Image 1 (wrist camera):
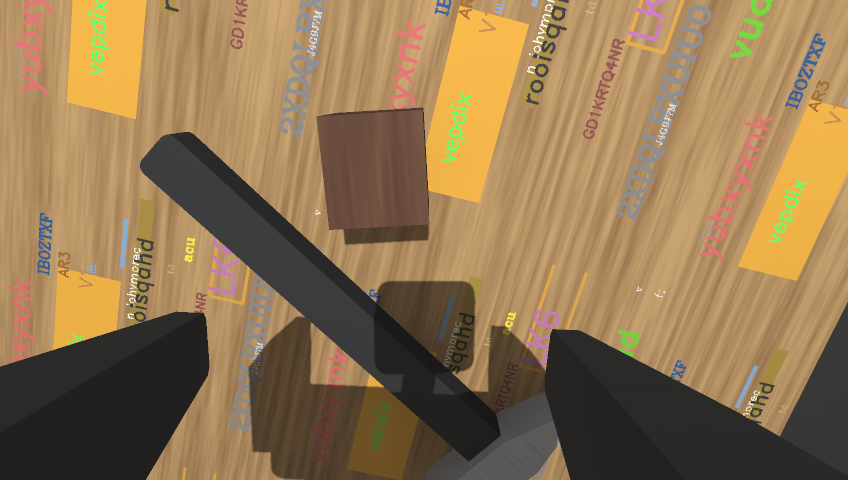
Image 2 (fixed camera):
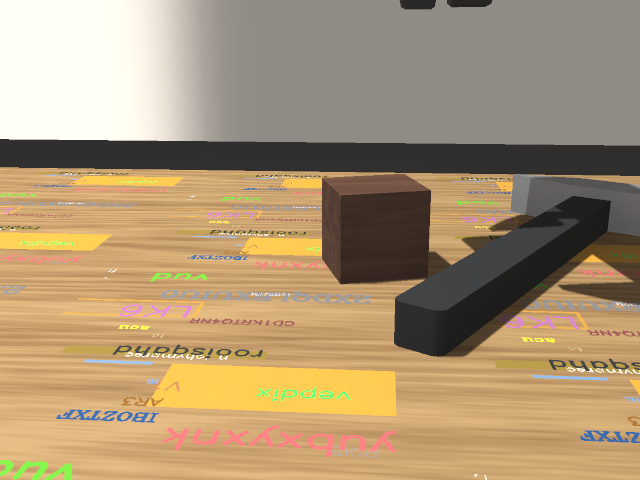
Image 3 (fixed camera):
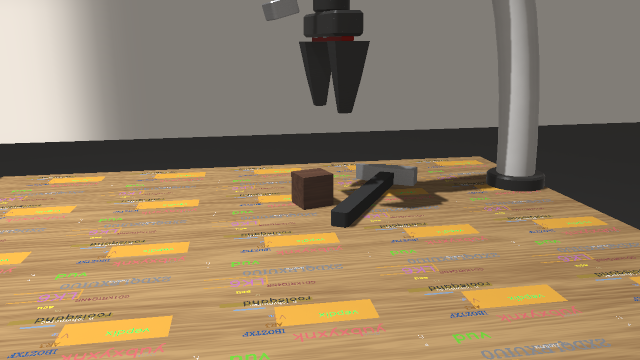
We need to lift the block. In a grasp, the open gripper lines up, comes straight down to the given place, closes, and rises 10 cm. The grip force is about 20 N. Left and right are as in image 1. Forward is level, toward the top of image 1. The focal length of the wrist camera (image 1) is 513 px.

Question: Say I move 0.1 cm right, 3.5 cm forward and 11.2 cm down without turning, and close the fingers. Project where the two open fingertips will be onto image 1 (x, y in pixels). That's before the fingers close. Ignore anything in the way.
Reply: [303, 160] and [500, 169]

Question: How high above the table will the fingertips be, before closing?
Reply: 2.3 cm

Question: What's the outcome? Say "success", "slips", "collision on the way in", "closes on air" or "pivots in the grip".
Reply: success
